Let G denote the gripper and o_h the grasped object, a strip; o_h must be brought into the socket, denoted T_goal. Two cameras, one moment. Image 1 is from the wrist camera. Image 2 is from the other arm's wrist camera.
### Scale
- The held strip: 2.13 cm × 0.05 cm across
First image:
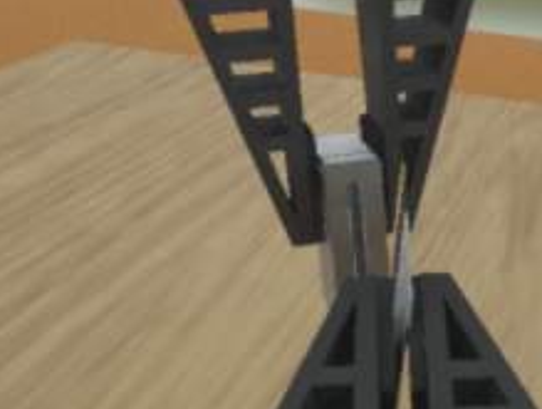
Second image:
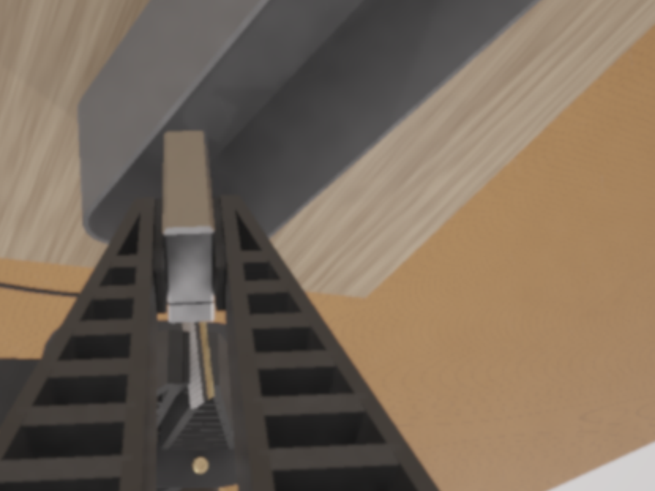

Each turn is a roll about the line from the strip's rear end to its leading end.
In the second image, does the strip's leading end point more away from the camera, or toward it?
Toward
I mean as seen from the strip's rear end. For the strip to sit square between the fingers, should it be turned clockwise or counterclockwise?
Counterclockwise
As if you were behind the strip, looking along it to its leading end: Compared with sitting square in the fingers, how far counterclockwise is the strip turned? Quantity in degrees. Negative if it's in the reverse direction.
-7
